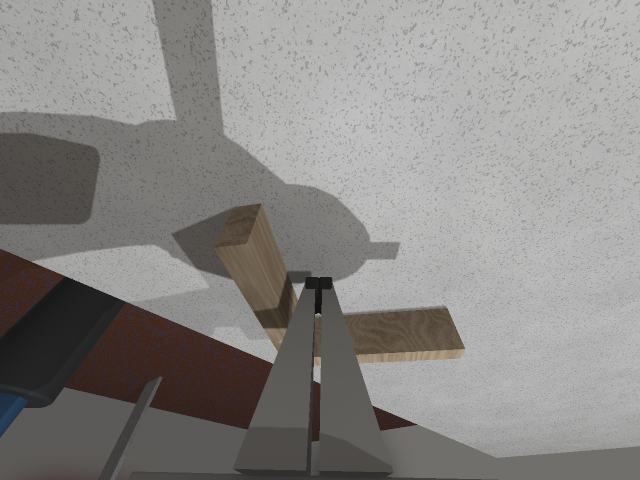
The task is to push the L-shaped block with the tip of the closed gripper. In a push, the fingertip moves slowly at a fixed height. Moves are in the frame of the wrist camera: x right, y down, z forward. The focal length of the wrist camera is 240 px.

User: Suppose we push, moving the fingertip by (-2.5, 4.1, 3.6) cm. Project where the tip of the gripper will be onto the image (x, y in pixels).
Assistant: (285, 326)

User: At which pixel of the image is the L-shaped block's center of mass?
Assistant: (327, 319)

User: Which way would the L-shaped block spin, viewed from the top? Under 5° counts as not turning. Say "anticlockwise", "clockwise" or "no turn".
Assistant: anticlockwise

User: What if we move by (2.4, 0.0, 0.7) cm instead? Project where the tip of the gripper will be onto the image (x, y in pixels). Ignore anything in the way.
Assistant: (357, 279)
